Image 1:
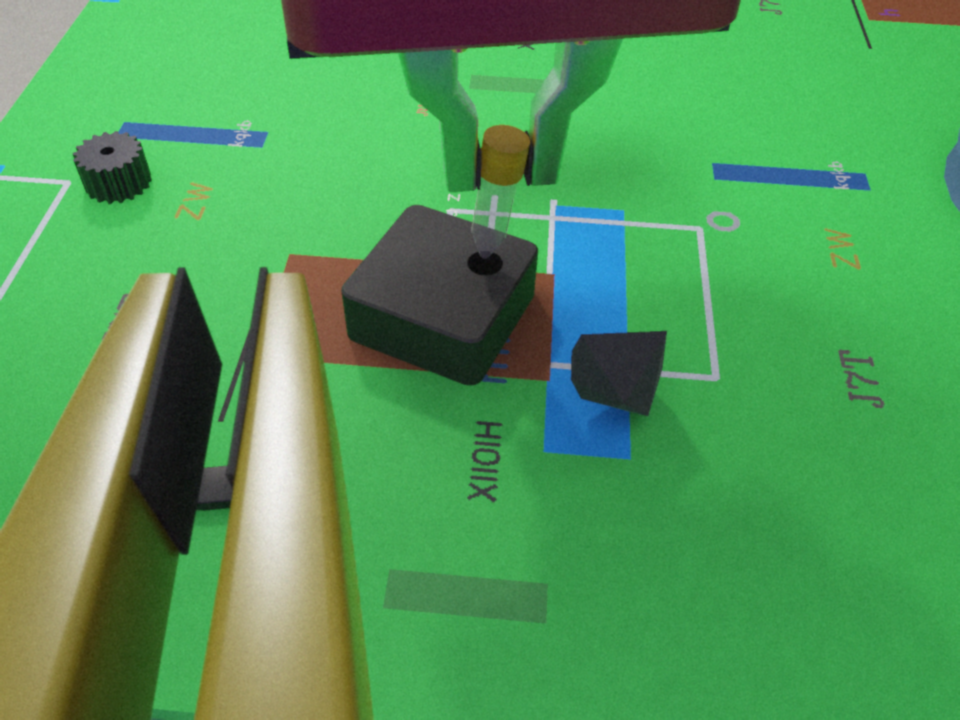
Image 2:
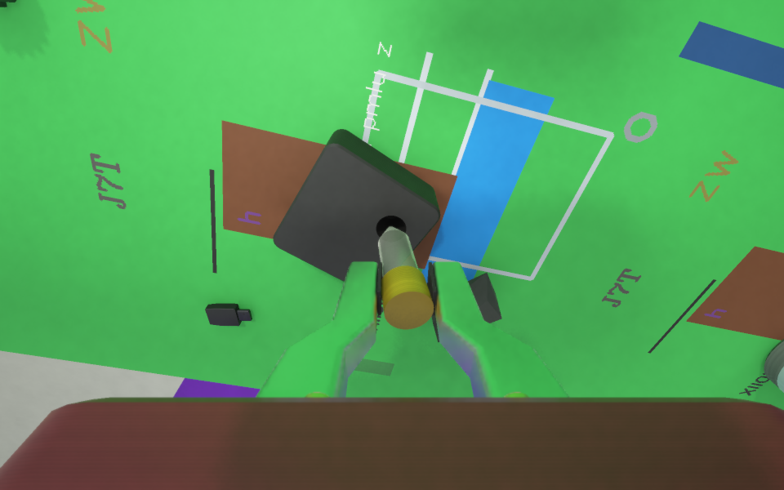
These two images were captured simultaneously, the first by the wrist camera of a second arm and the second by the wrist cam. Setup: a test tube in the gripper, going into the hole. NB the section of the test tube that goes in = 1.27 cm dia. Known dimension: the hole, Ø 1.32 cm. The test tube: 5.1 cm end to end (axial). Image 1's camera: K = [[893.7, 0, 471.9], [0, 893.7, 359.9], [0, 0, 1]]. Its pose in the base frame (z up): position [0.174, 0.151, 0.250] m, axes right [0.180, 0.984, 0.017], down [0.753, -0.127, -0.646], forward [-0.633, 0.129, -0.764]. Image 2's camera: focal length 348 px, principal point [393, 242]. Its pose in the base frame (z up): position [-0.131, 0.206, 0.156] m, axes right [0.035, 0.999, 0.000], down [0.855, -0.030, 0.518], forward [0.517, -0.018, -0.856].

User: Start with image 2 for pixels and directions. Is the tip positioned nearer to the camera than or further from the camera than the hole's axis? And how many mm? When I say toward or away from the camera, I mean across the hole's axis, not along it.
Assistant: Nearer, 1.1 mm
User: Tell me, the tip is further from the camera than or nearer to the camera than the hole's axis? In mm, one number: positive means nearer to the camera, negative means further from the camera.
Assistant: 1.1
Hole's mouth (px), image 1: [485, 263]
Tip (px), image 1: [484, 255]
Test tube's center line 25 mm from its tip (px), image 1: [494, 201]
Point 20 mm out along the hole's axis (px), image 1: [486, 221]
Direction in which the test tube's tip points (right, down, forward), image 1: [-0.13, 0.65, 0.75]
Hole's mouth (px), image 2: [391, 229]
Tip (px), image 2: [390, 229]
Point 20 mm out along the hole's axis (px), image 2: [390, 254]
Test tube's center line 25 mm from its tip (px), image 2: [398, 262]
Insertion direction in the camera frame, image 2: [0.00, -0.52, 0.86]
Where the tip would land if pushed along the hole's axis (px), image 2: [390, 226]
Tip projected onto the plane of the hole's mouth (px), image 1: [484, 260]
